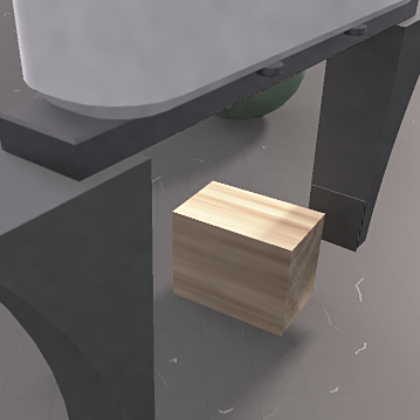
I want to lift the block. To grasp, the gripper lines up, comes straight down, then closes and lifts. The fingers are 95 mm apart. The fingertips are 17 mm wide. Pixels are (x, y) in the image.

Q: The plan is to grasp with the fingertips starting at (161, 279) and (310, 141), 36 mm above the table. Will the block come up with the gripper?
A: No.
